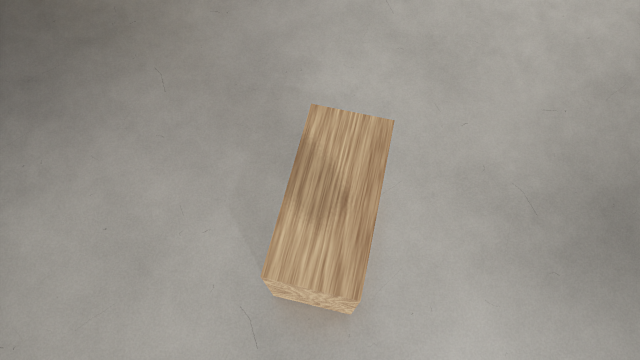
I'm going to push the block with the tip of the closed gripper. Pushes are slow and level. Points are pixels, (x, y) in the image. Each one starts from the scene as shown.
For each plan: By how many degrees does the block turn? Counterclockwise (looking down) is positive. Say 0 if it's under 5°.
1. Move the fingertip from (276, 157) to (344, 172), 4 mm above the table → -32
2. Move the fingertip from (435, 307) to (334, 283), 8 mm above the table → -35
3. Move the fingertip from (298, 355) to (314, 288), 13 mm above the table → 0
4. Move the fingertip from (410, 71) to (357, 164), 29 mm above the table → 0
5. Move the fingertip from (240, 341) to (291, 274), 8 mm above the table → 0
